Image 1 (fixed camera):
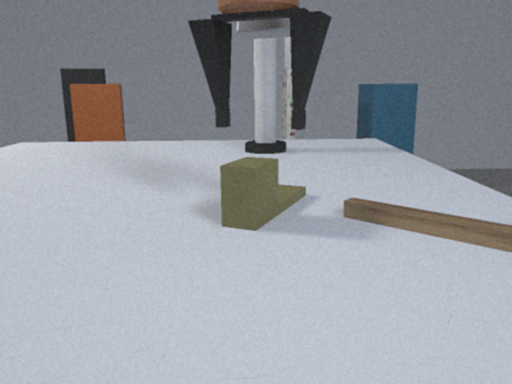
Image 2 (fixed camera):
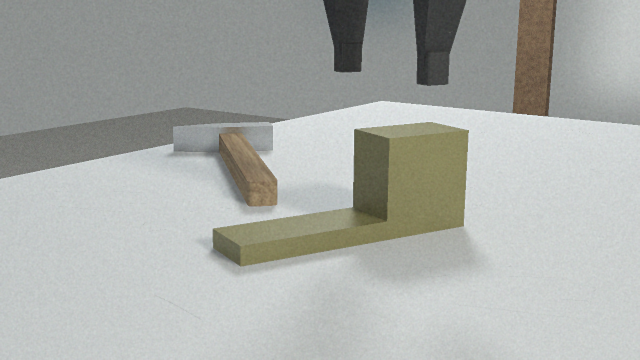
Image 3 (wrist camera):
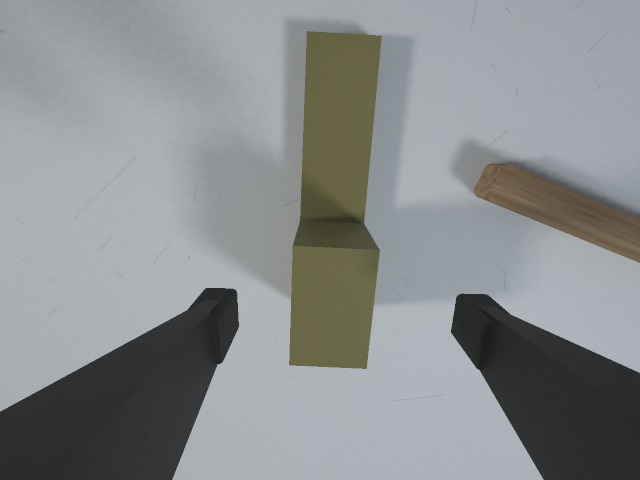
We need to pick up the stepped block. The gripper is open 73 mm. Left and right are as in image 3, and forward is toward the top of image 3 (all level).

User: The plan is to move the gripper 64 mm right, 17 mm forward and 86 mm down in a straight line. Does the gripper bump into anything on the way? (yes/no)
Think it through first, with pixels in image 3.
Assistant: Path of the gripper's tip: (345, 311) to (442, 214)
Height above the table: 96 mm to 10 mm
After 43 mm, a finger hits the stepped block at (292, 273).
Answer: yes
